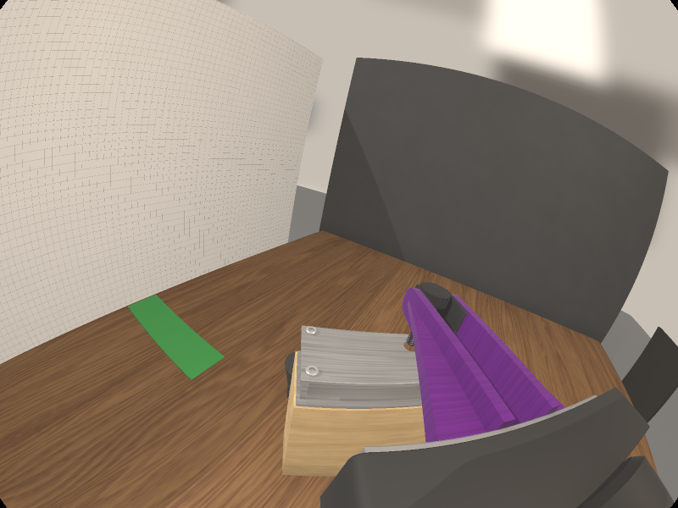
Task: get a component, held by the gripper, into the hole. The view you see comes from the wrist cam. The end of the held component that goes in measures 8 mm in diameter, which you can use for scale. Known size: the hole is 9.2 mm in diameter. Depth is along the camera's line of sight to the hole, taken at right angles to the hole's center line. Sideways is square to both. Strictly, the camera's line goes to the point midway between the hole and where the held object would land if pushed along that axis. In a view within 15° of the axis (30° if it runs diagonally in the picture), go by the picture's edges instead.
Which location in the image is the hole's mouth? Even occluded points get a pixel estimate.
(410, 346)
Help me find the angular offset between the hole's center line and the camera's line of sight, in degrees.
53 degrees
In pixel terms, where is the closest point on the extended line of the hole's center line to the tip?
(412, 343)
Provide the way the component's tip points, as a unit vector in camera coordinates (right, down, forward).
[-0.23, 0.91, 0.34]
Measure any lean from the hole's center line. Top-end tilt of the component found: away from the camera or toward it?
The top end is tilted 3° away from the camera.
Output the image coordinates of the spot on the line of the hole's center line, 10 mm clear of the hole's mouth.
(416, 334)
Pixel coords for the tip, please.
(411, 342)
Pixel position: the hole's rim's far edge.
(412, 342)
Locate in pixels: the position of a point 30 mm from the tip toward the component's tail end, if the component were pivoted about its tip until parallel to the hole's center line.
(429, 304)
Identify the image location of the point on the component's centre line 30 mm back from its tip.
(430, 303)
